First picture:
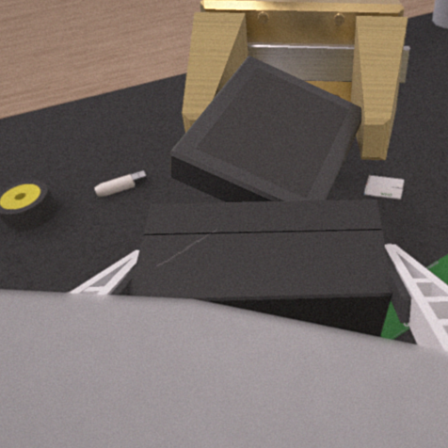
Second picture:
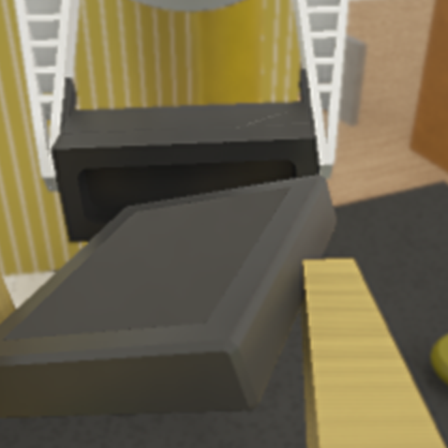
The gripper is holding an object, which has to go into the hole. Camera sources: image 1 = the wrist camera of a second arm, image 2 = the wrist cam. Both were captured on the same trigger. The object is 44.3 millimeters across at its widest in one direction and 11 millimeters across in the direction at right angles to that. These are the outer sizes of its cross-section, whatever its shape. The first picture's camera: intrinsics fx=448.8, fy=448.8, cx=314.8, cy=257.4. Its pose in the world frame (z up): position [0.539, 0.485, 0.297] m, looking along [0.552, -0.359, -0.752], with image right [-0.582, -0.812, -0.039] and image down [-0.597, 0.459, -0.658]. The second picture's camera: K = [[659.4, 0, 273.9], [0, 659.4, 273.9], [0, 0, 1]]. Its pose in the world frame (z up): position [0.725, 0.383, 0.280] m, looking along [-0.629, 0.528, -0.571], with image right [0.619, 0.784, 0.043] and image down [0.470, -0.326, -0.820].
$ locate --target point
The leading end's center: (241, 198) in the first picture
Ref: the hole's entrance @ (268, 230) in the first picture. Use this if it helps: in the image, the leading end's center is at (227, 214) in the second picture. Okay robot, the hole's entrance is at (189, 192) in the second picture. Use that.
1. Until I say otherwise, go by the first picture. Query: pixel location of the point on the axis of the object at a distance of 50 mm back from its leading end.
(300, 100)
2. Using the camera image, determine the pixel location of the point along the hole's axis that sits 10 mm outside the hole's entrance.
(268, 203)
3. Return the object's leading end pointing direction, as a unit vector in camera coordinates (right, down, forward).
[-0.31, 0.75, -0.58]
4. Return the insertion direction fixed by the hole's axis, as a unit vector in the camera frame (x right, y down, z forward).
[0.04, 0.80, -0.60]
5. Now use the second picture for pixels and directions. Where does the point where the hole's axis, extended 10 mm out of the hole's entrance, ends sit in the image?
(188, 212)
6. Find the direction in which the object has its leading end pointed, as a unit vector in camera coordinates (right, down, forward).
[0.27, -0.50, 0.82]
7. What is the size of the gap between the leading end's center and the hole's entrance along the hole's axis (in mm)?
12.1 mm
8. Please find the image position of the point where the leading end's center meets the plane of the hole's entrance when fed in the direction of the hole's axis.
(225, 190)
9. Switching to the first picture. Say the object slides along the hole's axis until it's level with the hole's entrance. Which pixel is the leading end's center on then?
(238, 231)
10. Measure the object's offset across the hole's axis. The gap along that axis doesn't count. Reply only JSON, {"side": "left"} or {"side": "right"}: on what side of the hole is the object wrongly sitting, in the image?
{"side": "left"}
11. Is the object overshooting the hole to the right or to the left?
left
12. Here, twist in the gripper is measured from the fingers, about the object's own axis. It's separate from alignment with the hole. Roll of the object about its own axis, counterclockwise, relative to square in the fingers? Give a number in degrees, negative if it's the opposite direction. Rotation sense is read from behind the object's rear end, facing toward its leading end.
16
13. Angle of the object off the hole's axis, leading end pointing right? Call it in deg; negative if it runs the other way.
-20
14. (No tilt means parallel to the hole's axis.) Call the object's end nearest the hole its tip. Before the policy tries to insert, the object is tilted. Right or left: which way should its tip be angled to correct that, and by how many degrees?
Right, 20 degrees
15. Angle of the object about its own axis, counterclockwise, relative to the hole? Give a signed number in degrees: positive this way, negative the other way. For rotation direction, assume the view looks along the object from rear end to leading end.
15
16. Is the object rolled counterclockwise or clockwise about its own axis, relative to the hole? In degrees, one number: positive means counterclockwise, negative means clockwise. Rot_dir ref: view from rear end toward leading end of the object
15
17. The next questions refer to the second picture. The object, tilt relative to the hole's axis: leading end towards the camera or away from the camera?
Towards
